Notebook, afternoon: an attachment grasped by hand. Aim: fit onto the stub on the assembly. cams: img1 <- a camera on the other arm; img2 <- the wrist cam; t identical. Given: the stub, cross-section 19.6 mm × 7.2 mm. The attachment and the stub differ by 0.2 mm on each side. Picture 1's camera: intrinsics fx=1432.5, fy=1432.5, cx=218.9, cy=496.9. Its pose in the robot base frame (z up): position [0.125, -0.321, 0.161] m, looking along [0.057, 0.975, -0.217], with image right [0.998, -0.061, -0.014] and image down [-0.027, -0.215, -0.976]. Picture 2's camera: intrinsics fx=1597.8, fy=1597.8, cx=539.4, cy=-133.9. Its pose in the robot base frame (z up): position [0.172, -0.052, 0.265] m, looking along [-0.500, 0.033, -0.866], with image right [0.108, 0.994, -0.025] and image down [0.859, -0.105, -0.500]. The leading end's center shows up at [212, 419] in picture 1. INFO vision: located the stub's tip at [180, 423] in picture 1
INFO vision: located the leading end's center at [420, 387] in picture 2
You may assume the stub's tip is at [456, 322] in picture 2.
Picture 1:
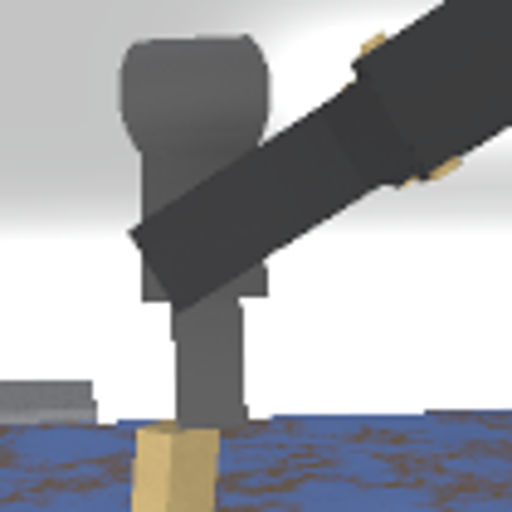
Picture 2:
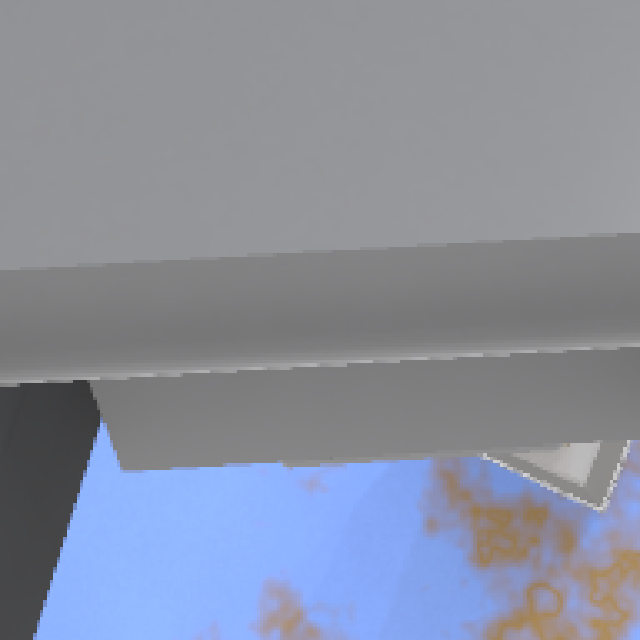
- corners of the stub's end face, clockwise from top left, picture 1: [137, 428], [188, 412], [221, 418], [172, 435]
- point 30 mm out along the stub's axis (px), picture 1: [193, 260]
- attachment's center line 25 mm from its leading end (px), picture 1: [204, 281]
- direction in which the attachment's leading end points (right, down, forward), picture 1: [0.05, 0.98, 0.19]
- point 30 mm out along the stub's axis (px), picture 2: [409, 263]
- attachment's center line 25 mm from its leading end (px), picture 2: [399, 303]
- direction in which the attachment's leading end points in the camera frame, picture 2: [0.00, 0.53, 0.85]
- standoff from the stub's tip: 2.0 mm
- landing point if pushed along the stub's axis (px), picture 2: [423, 389]
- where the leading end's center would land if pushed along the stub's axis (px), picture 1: [211, 429]
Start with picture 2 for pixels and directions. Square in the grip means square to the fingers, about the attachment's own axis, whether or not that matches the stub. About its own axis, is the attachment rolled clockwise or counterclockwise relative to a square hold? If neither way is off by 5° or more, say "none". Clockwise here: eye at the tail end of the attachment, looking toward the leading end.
none
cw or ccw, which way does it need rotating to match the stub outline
cw
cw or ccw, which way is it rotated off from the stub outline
ccw
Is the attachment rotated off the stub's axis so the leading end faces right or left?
left
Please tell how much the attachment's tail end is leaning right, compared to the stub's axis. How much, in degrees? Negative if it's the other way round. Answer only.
4
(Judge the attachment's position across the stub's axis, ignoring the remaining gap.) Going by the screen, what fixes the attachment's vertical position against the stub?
Bring it higher
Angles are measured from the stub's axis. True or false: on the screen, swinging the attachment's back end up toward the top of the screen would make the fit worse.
True
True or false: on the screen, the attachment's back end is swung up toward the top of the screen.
True
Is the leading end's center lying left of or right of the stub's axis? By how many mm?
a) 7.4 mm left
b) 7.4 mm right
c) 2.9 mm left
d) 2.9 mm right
c
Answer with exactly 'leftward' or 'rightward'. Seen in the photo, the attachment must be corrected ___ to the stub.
rightward
